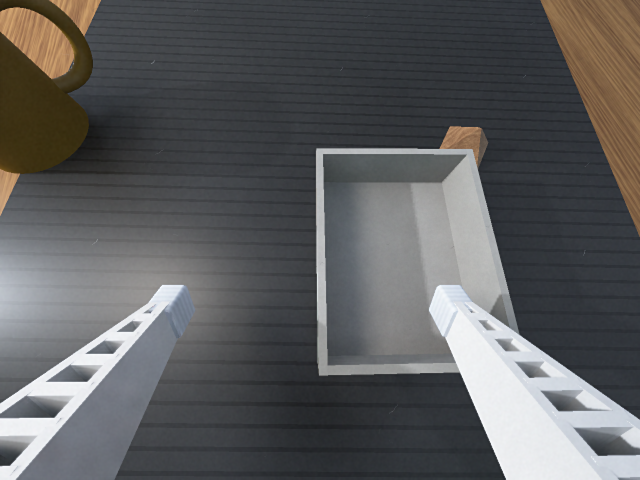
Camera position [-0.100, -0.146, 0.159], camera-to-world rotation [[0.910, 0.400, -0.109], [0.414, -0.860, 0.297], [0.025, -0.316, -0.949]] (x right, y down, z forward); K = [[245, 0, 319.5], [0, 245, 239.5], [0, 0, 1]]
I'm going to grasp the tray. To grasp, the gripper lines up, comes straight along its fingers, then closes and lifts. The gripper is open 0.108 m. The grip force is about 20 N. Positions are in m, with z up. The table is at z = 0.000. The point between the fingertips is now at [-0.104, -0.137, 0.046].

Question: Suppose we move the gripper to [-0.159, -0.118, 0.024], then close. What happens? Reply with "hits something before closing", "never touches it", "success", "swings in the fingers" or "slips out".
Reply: success

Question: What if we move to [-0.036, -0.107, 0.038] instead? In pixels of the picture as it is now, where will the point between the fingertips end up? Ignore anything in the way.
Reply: [466, 302]

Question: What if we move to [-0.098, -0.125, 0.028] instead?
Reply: [334, 285]
